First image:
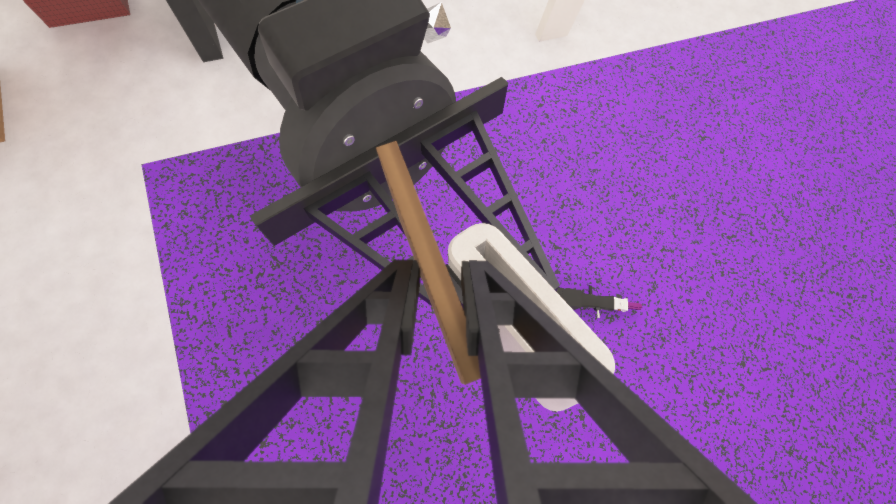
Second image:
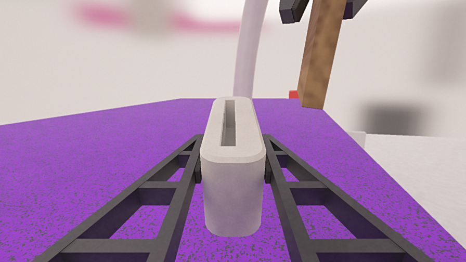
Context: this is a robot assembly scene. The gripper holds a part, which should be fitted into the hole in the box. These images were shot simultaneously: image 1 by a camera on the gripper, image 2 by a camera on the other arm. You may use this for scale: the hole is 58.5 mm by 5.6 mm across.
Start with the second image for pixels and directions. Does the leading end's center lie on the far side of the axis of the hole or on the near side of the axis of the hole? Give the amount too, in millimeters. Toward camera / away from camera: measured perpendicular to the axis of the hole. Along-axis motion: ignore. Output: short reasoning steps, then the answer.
The second image: leading end at x=305, y=96, hole at x=229, y=116
The first image: leading end at x=435, y=293, hole at x=530, y=299
Let g be the gap along the axis, d the offset away from the second image's camera, and s the offset to the right in the second image
s ≈ 31.3 mm
In the second image it looks 7.3 mm out along the axis: 0.93 g + 0.35 d - 0.06 s = 7.3
In the first image it looks -28.5 mm across the axis (right is positive): 0.82 d - 0.57 s = -28.5
Solving: g = 14.8 mm, d = -13.0 mm
Answer: 13.0 mm to the near side

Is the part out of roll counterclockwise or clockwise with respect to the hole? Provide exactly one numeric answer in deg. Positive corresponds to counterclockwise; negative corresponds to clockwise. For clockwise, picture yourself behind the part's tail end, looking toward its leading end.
-16

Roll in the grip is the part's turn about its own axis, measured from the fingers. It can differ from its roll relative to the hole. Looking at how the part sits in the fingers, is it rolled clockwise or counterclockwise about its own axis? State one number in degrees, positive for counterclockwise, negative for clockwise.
21

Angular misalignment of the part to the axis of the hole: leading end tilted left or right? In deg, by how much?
4° left

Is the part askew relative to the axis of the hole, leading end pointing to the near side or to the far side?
near side

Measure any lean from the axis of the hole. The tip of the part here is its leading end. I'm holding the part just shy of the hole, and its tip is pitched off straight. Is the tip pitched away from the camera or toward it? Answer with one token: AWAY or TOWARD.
TOWARD

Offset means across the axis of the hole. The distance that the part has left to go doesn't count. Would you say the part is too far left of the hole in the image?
No

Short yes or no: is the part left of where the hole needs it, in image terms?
No
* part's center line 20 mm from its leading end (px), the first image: x=433, y=279
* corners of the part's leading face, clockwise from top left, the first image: x=399, y=220, x=413, y=215, x=476, y=376, x=460, y=383
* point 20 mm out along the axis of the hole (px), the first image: x=540, y=277
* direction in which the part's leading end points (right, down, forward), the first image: [0.01, 0.30, 0.95]
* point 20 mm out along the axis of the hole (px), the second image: x=229, y=74
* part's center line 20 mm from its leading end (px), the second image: x=316, y=39
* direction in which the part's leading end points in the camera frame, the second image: [-0.09, 0.95, 0.28]
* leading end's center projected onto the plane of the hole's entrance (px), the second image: x=300, y=131
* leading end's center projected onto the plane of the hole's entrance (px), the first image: x=437, y=308
